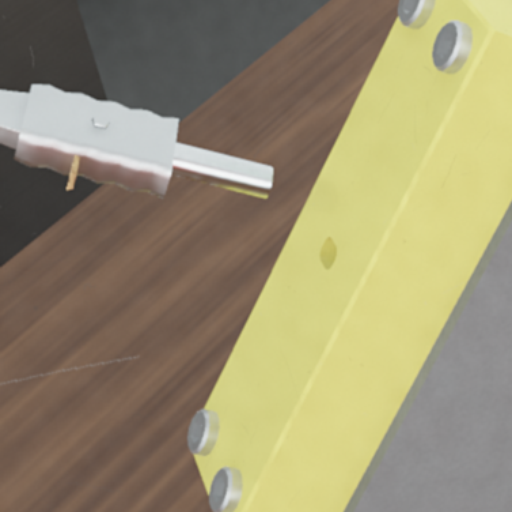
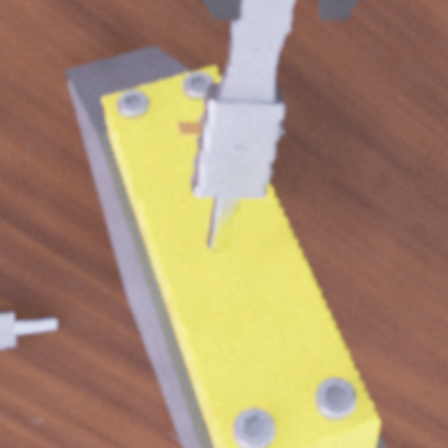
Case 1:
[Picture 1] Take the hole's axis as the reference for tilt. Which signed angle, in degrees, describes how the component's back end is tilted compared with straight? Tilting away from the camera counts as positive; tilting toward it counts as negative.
+15.8°
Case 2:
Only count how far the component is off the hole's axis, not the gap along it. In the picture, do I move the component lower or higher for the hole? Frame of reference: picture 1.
Move it lower in the picture.
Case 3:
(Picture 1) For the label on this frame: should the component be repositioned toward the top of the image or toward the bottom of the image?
Bottom
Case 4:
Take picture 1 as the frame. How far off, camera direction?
5.9 mm too close to the camera.
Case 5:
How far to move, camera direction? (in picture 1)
5.9 mm away from the camera.
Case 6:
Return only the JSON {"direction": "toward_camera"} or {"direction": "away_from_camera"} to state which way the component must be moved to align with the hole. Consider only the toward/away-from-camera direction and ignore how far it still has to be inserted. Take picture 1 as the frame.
{"direction": "away_from_camera"}
